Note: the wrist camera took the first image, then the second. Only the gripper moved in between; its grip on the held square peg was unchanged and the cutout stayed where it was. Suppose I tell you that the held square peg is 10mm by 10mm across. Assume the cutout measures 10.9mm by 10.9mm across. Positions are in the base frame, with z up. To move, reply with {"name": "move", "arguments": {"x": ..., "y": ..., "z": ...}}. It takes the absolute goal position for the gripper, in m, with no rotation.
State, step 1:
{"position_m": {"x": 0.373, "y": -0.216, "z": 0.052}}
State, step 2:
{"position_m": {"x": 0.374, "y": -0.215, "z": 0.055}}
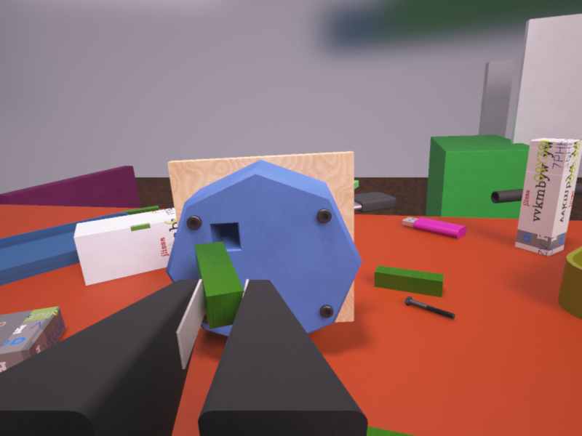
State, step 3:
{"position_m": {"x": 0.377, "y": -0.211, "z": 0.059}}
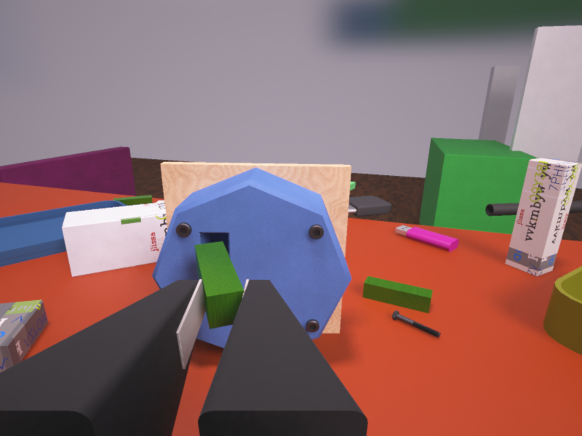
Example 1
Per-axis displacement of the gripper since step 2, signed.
{"x": 0.003, "y": 0.004, "z": 0.004}
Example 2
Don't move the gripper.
{"name": "move", "arguments": {"x": 0.377, "y": -0.211, "z": 0.059}}
